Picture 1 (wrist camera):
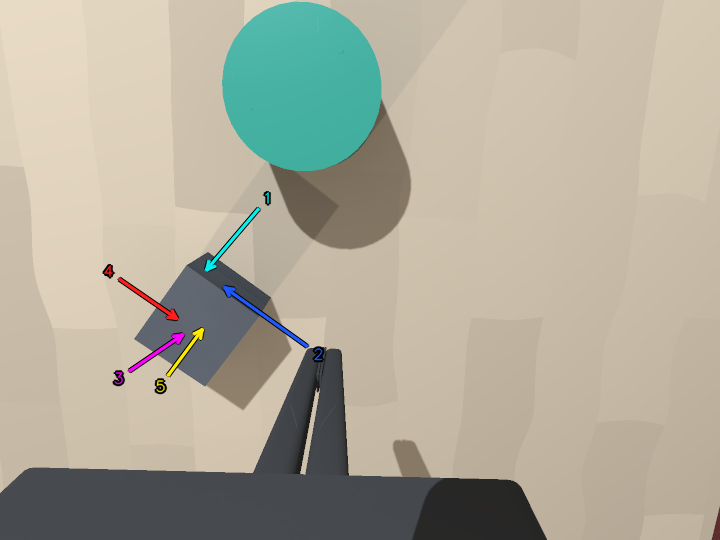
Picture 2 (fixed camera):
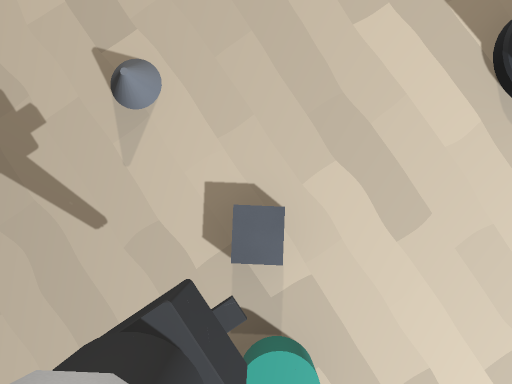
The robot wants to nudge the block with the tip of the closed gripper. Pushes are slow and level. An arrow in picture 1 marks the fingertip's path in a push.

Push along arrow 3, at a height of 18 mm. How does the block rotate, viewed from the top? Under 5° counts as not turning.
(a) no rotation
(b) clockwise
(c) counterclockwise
a
